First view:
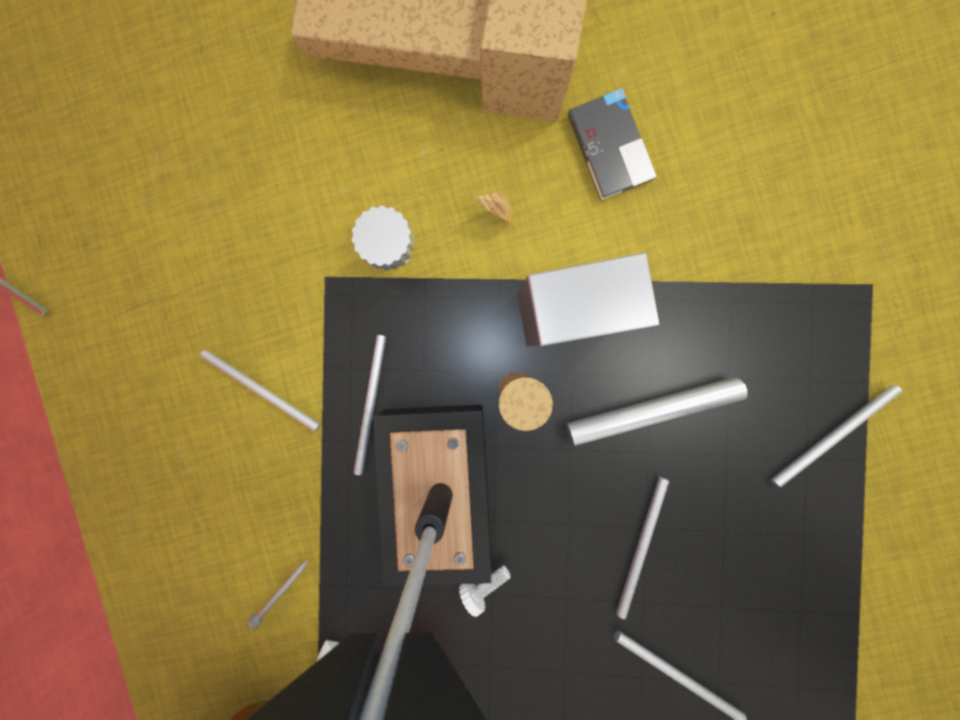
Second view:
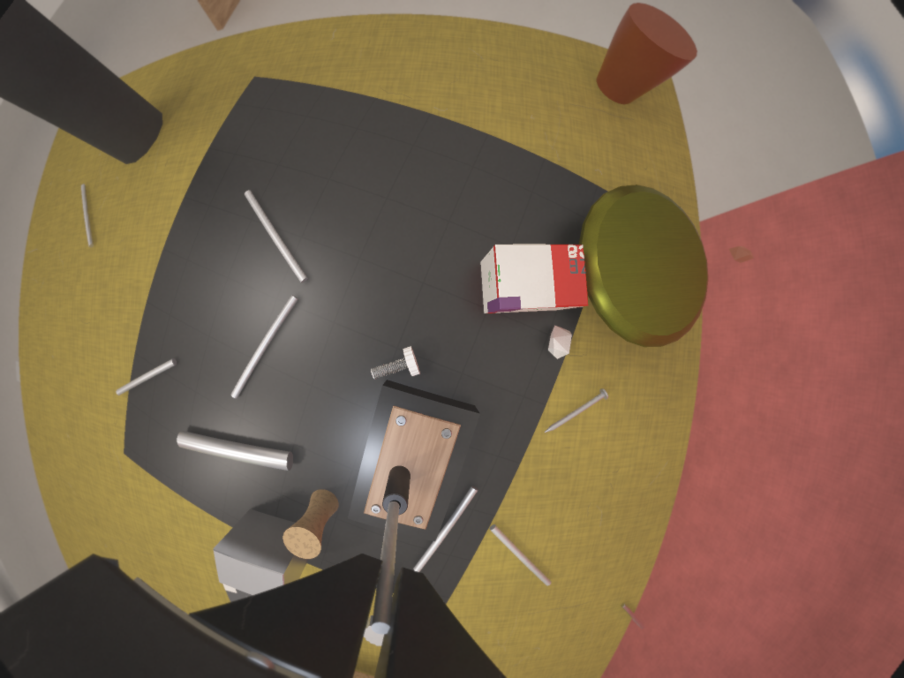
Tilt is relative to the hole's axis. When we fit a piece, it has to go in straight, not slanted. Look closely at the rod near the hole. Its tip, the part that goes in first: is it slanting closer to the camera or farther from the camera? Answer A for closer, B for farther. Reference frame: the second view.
B
